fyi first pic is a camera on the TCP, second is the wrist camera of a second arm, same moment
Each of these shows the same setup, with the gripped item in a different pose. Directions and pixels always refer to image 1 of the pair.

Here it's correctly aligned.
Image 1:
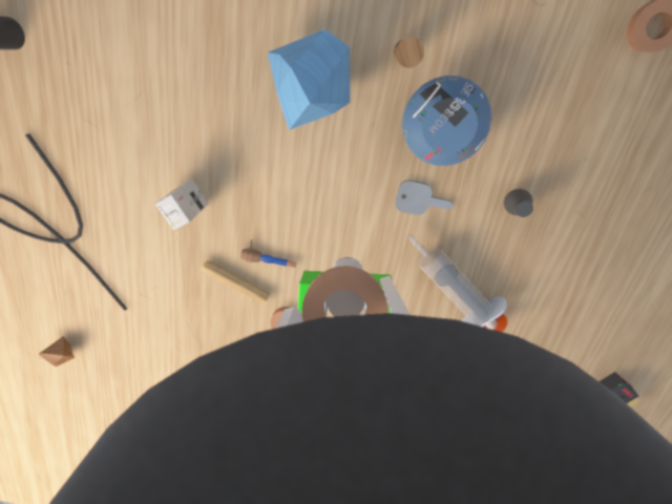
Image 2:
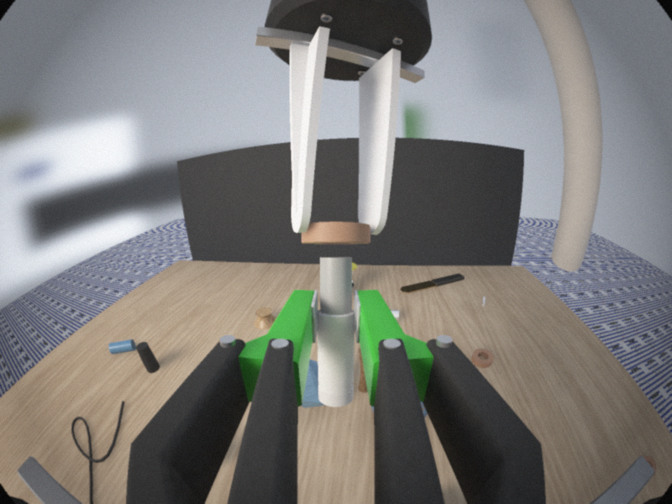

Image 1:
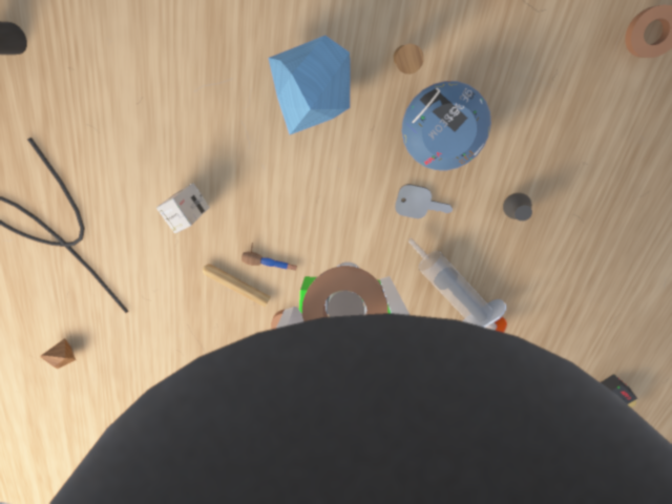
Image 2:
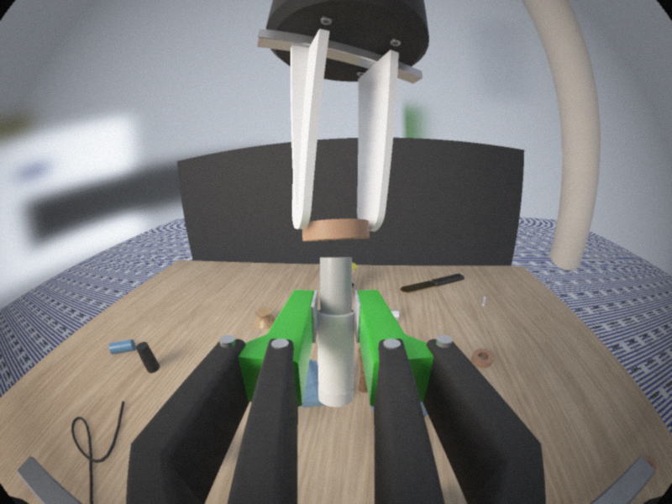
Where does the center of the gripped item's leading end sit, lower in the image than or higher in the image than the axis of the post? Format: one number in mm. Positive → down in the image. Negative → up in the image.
-3
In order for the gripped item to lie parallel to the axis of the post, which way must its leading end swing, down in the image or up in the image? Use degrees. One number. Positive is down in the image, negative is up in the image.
1
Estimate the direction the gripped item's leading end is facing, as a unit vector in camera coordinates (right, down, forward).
[0.09, -0.13, 0.99]

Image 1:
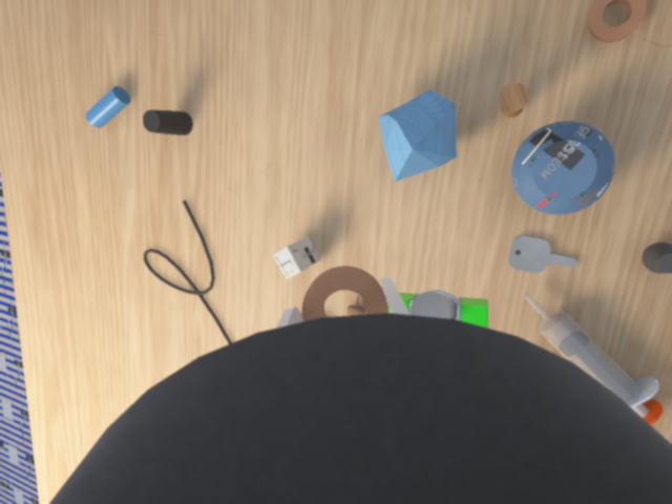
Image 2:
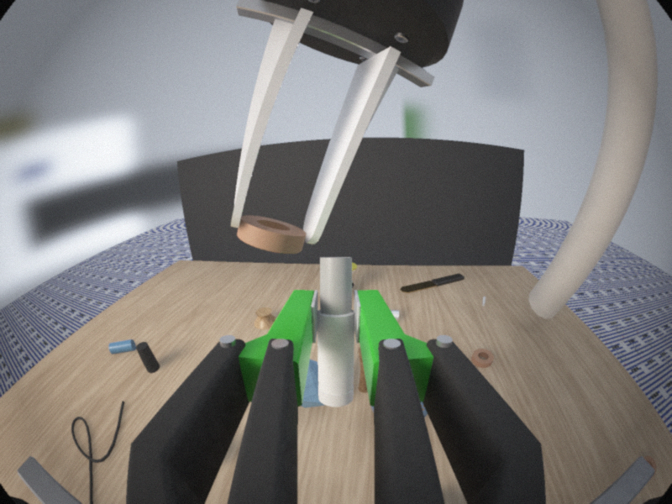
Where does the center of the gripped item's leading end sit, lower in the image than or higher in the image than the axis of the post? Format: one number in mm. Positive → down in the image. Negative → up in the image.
-2
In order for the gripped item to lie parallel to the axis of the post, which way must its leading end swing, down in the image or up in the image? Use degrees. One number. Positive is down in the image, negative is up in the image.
14
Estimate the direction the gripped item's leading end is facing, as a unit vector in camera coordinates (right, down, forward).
[0.04, -0.11, 0.99]

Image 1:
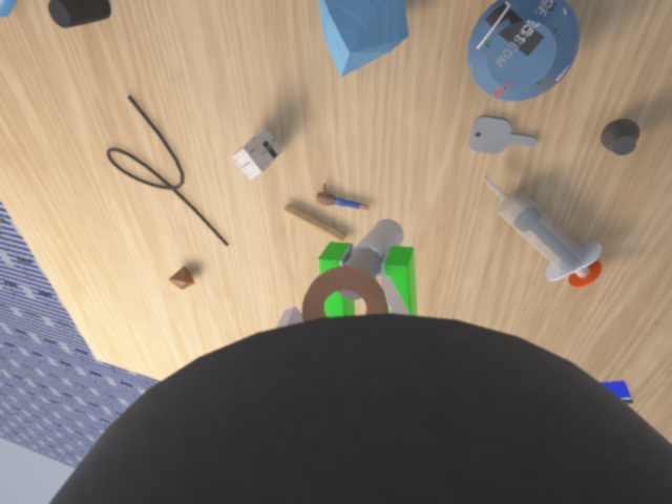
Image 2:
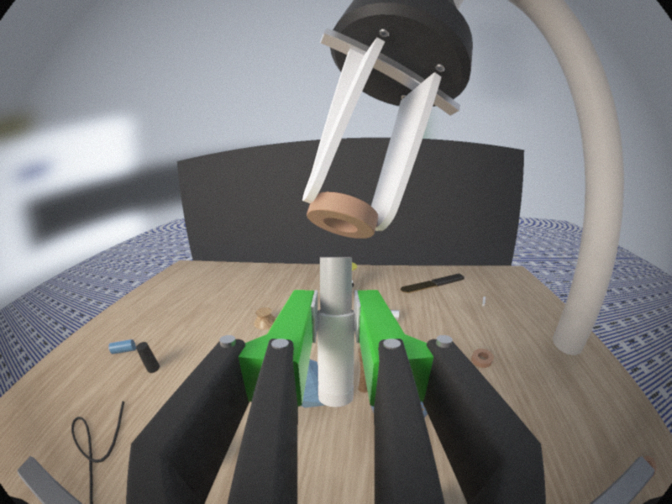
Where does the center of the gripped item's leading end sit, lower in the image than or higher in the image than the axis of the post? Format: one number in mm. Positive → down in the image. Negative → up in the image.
3
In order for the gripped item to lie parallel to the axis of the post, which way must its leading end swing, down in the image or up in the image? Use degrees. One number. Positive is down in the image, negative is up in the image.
-13
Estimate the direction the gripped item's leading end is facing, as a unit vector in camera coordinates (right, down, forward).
[0.04, -0.11, 0.99]
